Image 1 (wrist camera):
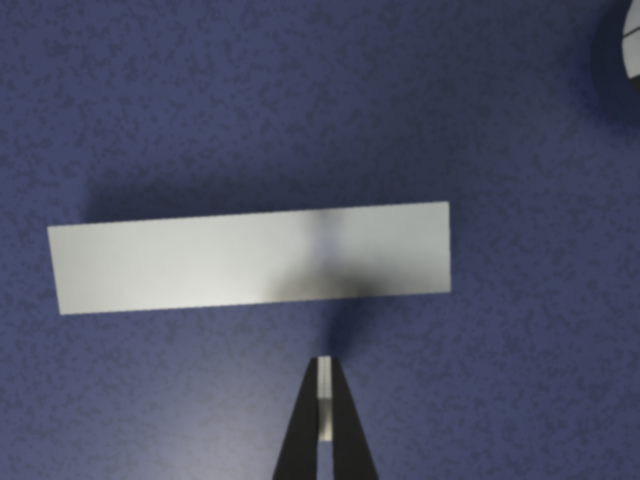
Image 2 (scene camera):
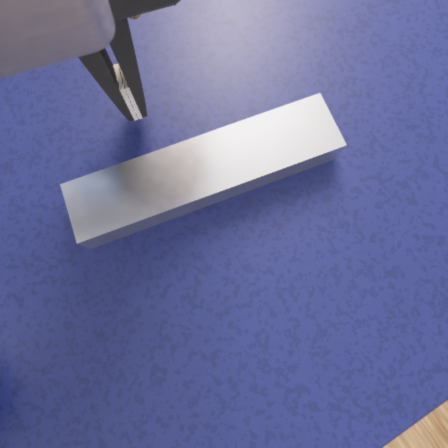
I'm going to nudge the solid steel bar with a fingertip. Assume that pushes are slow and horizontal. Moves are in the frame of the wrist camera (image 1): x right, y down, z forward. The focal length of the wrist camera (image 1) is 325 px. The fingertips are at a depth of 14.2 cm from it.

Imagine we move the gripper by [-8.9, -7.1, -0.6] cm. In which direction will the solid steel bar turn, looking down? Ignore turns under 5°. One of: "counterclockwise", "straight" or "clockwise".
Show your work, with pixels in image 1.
The push goes from [324, 374] to [109, 211].
In image 1, it goes mostly left.
The center of mass is at [254, 256].
The push's line passes below the center of mass.
Pushing left, below the center of mass, turns it clockwise.
Answer: clockwise
